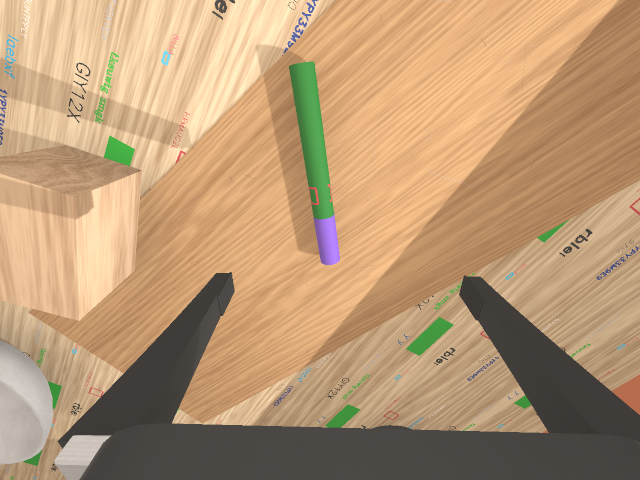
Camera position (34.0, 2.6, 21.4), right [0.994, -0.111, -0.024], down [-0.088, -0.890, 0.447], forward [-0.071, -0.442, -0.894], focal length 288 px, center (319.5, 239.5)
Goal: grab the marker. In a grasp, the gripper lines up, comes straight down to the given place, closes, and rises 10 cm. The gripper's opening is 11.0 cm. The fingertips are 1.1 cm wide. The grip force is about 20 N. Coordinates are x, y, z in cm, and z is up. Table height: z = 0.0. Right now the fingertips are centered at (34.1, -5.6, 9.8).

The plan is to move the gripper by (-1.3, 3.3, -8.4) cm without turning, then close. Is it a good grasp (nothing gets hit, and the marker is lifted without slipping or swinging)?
No

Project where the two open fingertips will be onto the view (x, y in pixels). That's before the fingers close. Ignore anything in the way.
(239, 174) and (397, 175)

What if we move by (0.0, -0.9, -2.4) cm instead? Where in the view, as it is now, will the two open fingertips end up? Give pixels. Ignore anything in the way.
(249, 271) and (442, 273)

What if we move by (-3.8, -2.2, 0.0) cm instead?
(174, 321) and (382, 325)

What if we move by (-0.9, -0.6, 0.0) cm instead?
(218, 292) and (439, 295)

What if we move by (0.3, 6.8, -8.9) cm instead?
(252, 118) and (421, 118)

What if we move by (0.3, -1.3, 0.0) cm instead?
(245, 302) and (464, 306)

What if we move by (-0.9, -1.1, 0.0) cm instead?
(222, 301) and (441, 304)

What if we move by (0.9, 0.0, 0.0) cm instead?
(251, 280) and (481, 283)

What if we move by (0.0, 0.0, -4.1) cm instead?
(253, 243) and (433, 245)
